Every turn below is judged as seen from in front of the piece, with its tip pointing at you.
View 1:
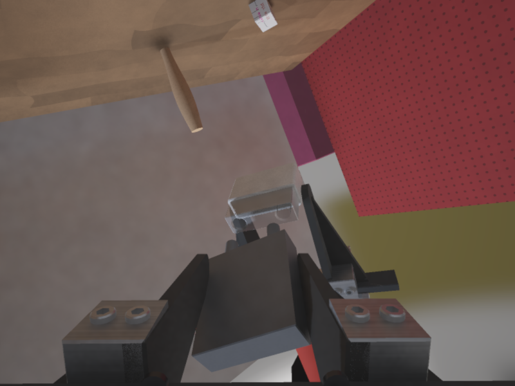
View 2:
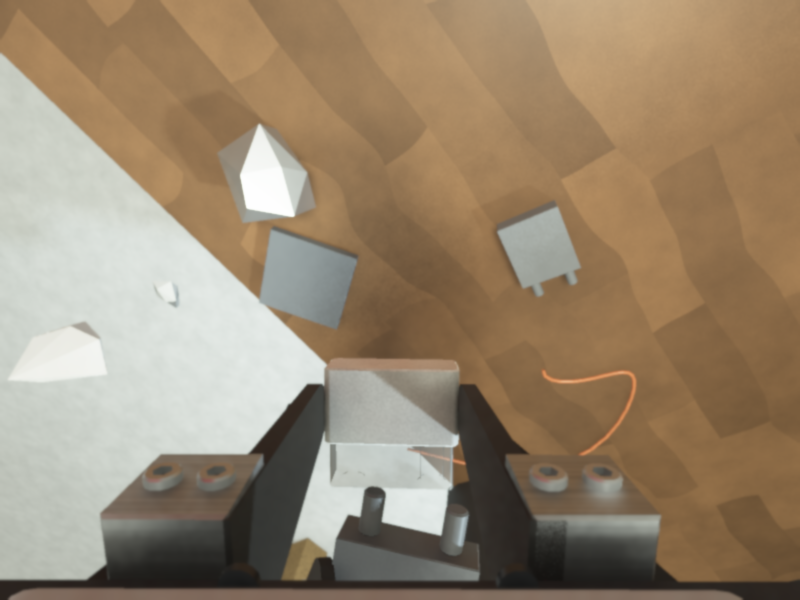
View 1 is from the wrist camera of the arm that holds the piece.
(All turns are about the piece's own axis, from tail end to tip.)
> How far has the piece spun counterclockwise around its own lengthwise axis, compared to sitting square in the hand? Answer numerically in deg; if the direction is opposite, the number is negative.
-27

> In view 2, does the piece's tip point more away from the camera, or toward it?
Toward
